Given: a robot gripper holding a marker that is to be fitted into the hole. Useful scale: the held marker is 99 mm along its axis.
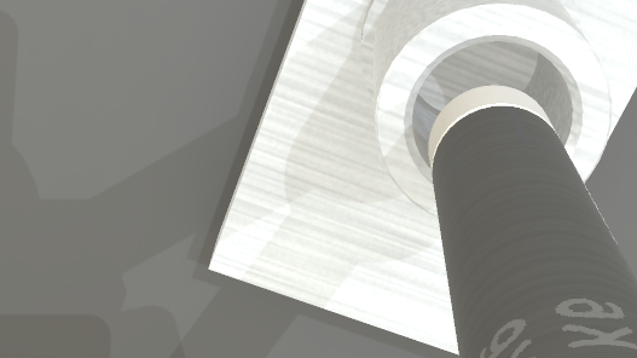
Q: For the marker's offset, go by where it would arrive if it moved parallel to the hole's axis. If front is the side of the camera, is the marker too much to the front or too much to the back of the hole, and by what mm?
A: Too much to the front, 1.2 mm.
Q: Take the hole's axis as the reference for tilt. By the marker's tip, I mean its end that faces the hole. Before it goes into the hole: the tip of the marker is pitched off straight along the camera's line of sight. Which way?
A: Away from the lens
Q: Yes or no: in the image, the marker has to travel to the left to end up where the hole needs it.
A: No
